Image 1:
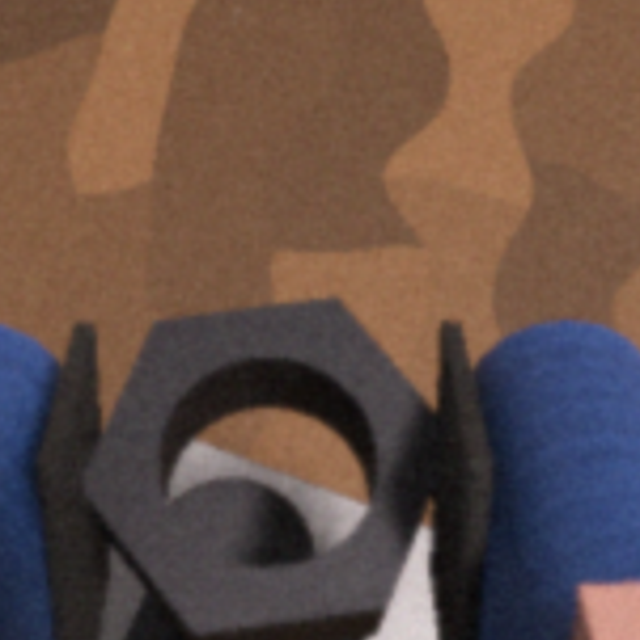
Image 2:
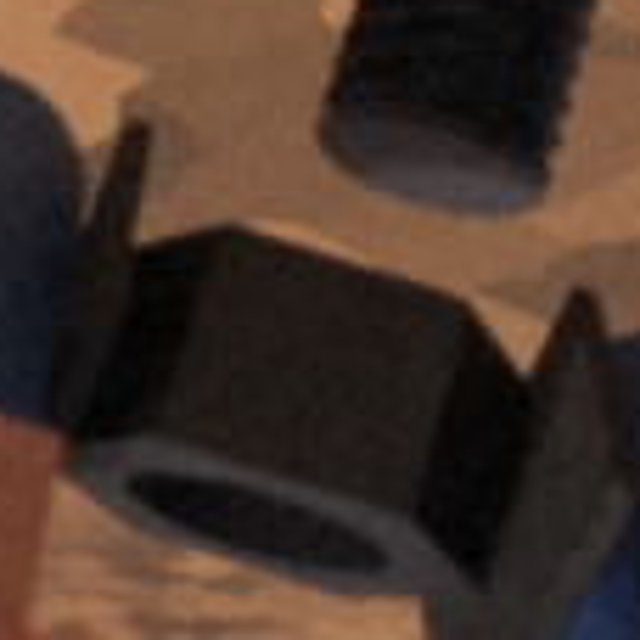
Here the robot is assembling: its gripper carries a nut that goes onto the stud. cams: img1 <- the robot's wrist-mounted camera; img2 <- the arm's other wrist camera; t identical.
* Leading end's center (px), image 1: (268, 503)
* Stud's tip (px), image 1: (231, 555)
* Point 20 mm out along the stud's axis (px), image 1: (220, 466)
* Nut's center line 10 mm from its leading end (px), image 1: (268, 461)
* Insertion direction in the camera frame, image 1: [0.00, 0.32, 0.95]
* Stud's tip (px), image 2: (427, 169)
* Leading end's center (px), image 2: (320, 322)
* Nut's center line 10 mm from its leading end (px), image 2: (258, 521)
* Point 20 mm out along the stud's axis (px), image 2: (309, 566)
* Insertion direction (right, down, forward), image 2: [0.28, -0.92, 0.26]
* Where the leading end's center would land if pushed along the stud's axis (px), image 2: (370, 157)
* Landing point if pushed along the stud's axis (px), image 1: (269, 539)

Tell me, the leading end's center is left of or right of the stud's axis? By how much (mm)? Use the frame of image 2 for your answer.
2.8 mm left

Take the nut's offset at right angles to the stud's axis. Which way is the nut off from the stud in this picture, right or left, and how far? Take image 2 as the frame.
Left, 2.8 mm

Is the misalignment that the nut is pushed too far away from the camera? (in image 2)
Yes

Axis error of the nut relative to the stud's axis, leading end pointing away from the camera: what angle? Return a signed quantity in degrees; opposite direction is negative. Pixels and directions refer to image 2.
2

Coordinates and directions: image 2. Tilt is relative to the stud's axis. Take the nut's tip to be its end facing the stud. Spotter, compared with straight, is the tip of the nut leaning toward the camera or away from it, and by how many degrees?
Away from the camera, 2°
